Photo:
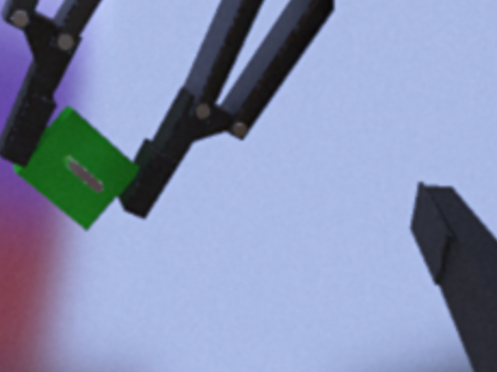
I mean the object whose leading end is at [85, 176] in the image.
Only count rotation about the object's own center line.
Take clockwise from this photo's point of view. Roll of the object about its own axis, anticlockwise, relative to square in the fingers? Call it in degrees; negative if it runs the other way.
-16.3
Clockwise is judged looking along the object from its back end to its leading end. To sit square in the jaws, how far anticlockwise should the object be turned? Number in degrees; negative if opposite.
-16.3
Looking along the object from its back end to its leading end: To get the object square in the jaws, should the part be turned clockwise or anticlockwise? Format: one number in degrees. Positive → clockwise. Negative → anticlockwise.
16.3
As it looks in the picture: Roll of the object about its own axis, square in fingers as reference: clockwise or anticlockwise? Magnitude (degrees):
16.3 degrees clockwise
